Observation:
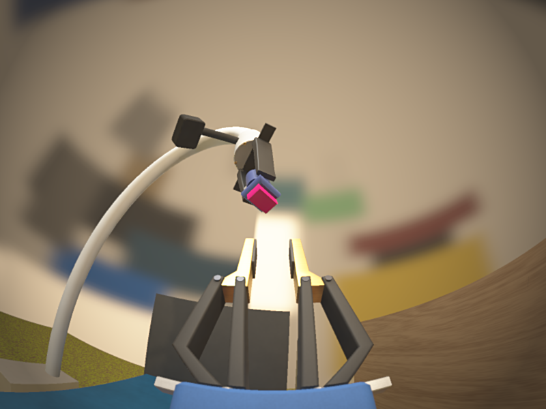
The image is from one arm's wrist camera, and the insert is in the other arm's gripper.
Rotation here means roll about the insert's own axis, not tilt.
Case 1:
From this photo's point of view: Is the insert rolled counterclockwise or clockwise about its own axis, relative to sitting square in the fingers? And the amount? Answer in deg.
Clockwise, 20°

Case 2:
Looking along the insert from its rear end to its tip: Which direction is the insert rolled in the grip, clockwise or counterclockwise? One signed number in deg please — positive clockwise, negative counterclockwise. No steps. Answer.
-20

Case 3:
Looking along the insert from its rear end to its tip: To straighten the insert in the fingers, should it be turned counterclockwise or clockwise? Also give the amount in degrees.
Clockwise, 20°
